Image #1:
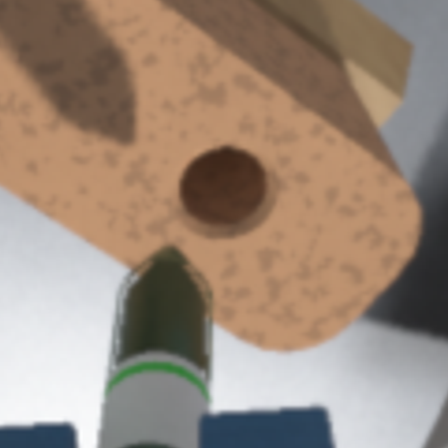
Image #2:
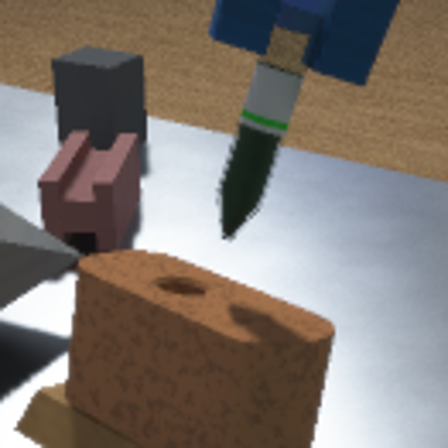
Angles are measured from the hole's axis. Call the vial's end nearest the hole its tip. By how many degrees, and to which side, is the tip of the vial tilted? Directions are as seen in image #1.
9.0° to the right
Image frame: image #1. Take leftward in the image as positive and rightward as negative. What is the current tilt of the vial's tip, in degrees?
-9.0°
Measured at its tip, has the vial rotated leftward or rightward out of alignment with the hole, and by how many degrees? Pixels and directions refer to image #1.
Rightward, 9.0°
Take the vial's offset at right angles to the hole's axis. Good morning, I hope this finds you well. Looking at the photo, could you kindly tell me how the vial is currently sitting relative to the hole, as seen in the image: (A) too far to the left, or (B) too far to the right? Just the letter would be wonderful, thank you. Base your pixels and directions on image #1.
A
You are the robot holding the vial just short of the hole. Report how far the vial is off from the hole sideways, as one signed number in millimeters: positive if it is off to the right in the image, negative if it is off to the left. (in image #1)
-7.3 mm
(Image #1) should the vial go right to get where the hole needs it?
yes
